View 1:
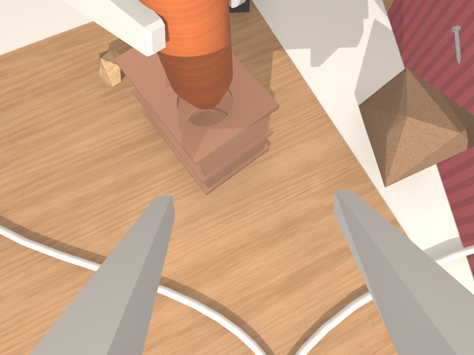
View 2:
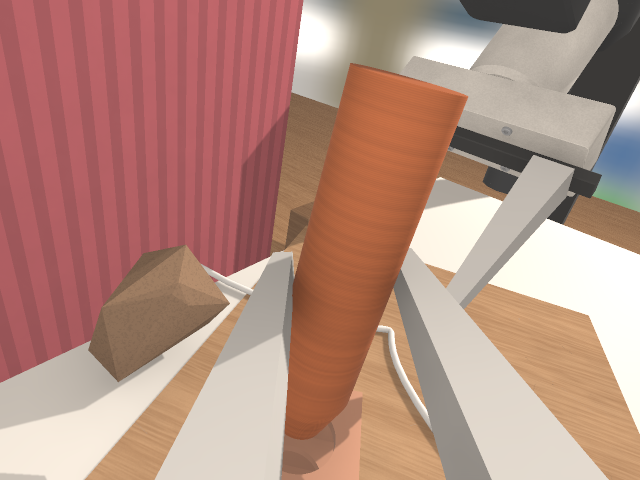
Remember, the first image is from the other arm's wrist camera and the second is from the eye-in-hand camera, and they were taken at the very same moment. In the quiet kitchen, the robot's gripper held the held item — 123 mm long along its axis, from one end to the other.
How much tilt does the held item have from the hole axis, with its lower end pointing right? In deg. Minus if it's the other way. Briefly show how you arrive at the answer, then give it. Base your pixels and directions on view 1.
Lower end at [205, 92]
50 mm back along its center line: [189, 26]
If it were straight, that would be at [192, 16]
The difference has a component of 4.4 px left
At about 2.71 px/mm, that's 4.4 / 2.71 = 1.6 mm
Its upper end leans asin(1.6 / 50) = 2° that way, so its lower end points right
Answer: 2

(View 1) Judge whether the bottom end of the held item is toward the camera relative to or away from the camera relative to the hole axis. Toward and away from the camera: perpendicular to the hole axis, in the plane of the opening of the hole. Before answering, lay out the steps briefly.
View 1: lower end at [205, 92], hole at [204, 101]
View 2: lower end at [299, 417], hole at [296, 434]
Let g be the gap along the axis, d the offset away from view 1's camera, and s the offset to the right in view 1
s ≈ 1.0 mm
In view 1 it looks 4.1 mm out along the axis: 0.54 g + 0.84 d = 4.1
In view 2 it looks 5.8 mm out along the axis: 0.57 g - 0.74 d + 0.36 s = 5.8
Solving: g = 8.7 mm, d = -0.7 mm
Answer: toward

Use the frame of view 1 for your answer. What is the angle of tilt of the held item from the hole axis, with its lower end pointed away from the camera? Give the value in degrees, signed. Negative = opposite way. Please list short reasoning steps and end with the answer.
If it were straight, the held item would be seen about 34° from end-on
It's seen about 29° from end-on
Its upper end leans 34 - 29 = 5° toward the camera, so its lower end points away from the camera
Answer: 5
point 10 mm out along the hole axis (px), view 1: [203, 90]
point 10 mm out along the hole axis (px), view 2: [300, 417]
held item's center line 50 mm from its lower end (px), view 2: [332, 313]
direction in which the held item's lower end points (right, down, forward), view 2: [-0.24, 0.87, 0.43]
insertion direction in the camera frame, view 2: [-0.17, 0.86, 0.48]
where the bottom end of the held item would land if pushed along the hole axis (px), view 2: [295, 431]
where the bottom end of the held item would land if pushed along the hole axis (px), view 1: [206, 101]

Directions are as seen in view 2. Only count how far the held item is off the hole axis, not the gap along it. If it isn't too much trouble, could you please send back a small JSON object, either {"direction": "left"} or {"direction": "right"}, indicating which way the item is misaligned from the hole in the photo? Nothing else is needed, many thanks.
{"direction": "left"}

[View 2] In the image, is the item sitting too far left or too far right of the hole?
Left
